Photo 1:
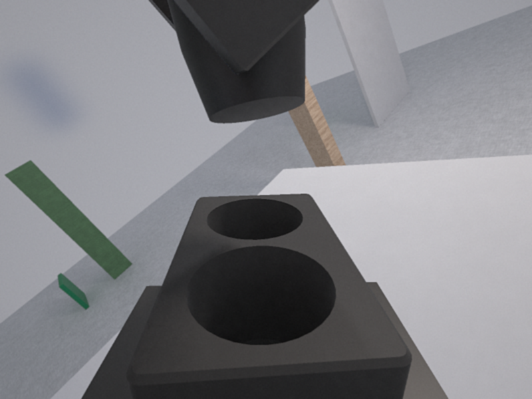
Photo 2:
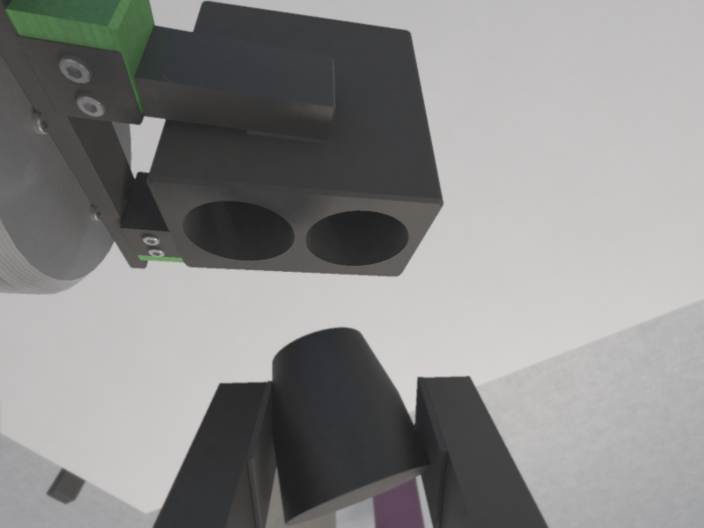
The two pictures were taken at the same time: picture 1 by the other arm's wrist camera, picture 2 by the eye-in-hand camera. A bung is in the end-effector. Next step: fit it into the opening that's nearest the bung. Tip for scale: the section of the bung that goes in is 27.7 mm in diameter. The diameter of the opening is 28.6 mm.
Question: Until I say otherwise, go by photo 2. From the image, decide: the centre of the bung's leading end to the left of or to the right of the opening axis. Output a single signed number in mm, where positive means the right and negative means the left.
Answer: -10.2
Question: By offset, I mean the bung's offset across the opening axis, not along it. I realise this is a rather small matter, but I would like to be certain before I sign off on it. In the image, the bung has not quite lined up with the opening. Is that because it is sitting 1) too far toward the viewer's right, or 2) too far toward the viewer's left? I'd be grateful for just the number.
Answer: 2
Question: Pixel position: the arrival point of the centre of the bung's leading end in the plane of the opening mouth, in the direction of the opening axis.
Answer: (320,240)
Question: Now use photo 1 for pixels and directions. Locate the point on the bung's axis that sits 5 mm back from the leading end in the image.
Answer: (252,89)
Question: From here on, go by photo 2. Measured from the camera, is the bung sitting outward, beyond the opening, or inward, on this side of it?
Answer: Inward
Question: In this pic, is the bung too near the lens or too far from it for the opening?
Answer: Too near
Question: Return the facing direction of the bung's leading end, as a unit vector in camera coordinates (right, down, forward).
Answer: [-0.32, -0.76, 0.57]
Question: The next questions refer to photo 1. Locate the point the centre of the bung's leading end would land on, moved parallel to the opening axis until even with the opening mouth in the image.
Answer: (259,232)
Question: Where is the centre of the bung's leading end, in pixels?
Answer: (257,111)
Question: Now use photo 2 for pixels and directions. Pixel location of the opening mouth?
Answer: (357,241)
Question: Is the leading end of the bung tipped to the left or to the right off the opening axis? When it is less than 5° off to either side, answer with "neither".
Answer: left
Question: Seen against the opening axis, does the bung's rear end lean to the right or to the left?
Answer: right
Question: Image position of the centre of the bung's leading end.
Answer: (318,352)
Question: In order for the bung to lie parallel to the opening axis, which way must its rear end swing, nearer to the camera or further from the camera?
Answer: further
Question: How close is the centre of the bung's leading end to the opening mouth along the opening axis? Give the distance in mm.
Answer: 30.9 mm
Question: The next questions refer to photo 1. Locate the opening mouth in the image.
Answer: (254,216)
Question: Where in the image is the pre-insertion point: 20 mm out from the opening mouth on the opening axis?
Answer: (253,149)
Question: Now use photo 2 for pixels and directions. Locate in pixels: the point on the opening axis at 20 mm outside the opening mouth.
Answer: (360,308)
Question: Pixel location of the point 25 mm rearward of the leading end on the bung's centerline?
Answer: (353,467)
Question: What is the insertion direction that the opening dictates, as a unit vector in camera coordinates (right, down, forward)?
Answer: [-0.03, -0.87, 0.50]
